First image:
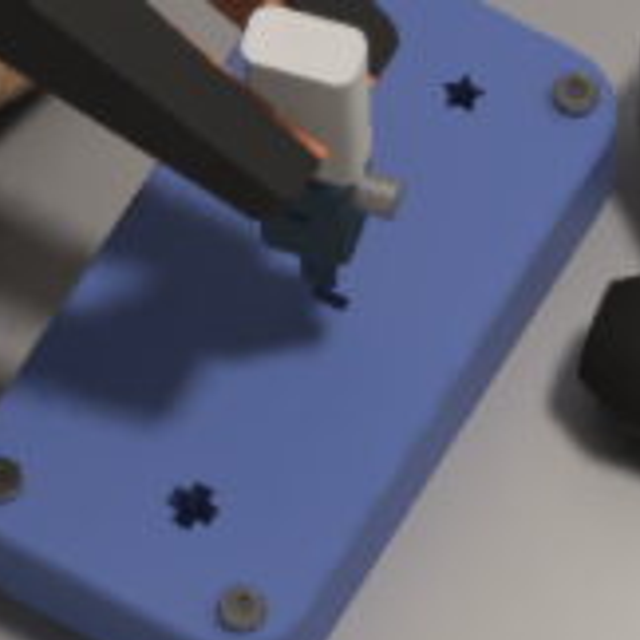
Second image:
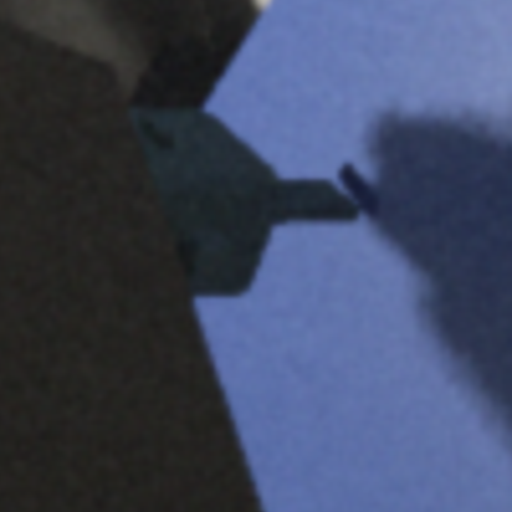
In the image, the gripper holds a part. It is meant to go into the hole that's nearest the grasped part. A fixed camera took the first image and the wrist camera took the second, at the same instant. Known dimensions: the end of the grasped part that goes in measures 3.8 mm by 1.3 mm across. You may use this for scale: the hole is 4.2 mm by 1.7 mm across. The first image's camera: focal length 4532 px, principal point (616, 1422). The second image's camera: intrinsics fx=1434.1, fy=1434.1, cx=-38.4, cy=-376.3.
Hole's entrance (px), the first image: (329, 297)
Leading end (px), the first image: (320, 279)
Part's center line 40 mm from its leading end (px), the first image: (305, 64)
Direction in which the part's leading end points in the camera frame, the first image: [-0.03, 0.27, 0.96]
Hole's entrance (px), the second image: (358, 189)
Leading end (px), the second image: (341, 201)
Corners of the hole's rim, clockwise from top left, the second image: (346, 159), (381, 203), (370, 221), (335, 176)
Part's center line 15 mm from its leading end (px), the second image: (186, 201)
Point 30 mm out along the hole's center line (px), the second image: (30, 186)
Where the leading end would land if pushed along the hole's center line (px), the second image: (366, 201)
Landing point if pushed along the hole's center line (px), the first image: (321, 292)
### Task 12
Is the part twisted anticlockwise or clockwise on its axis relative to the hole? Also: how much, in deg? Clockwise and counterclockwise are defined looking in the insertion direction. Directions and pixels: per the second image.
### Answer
Anticlockwise, 13°
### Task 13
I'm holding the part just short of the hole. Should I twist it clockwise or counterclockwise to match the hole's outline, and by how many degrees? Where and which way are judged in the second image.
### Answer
Clockwise, 13 degrees.
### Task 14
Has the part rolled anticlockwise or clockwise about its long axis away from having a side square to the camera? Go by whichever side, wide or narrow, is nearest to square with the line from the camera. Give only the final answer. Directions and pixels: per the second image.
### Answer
Clockwise
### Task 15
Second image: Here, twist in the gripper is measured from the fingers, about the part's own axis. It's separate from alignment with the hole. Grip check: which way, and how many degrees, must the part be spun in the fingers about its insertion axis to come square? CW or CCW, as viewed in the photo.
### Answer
CW 13°
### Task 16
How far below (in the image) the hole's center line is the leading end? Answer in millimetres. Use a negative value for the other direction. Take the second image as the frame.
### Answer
+0.8
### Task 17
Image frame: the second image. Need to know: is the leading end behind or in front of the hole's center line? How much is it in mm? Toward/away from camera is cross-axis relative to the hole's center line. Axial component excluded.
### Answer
In front, 0.7 mm
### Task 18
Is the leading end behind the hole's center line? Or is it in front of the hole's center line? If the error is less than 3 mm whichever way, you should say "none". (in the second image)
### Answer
none
